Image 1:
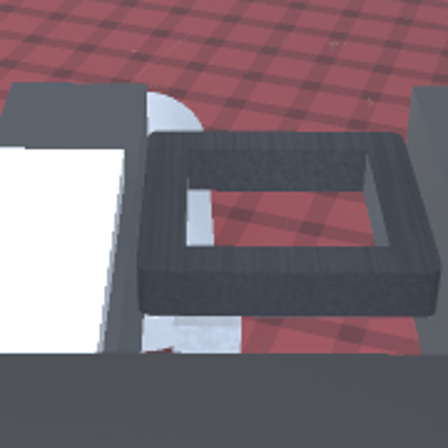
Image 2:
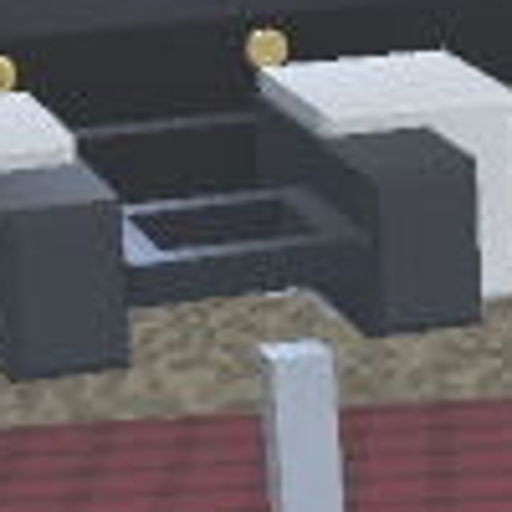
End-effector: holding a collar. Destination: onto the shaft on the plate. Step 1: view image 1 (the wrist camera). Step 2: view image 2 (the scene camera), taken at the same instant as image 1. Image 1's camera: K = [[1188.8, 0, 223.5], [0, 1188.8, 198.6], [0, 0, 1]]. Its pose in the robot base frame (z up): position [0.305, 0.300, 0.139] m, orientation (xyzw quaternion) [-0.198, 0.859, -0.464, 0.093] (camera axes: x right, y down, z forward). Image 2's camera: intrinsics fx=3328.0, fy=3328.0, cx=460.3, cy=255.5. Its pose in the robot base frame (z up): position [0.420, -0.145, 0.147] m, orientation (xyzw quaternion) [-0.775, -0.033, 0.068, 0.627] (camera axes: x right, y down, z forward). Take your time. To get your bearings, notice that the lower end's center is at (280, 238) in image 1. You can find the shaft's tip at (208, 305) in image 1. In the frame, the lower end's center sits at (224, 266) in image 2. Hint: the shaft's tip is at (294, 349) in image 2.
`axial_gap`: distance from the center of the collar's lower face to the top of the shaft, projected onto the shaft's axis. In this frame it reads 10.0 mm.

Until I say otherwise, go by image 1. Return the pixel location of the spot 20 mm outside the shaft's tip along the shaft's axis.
(211, 139)
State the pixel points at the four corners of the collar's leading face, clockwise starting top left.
(150, 171), (397, 173), (438, 319), (136, 317)
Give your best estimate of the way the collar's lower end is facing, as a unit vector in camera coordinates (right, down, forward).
[-0.01, 0.86, 0.51]
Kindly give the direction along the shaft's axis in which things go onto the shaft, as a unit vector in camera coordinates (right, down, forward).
[-0.02, 0.83, 0.55]
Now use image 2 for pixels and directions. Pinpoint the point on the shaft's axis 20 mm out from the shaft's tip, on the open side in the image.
(281, 174)
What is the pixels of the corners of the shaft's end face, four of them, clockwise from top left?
(258, 347), (317, 339), (332, 351), (272, 359)
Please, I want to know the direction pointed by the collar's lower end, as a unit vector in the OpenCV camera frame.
[0.04, 0.97, 0.25]
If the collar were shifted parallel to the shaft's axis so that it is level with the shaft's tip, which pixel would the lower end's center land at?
(231, 353)
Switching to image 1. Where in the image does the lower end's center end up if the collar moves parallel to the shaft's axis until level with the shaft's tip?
(275, 318)
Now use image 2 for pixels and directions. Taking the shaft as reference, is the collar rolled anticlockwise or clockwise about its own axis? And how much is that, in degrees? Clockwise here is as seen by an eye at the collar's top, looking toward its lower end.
1° anticlockwise
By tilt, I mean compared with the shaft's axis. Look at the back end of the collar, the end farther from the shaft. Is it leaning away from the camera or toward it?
Toward it
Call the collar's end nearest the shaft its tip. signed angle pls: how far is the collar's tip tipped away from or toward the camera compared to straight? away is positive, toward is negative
+3°
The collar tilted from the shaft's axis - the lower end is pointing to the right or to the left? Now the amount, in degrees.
1° left
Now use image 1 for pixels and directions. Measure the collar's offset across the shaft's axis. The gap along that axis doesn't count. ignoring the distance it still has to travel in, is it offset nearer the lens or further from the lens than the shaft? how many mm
nearer the lens, 1.6 mm
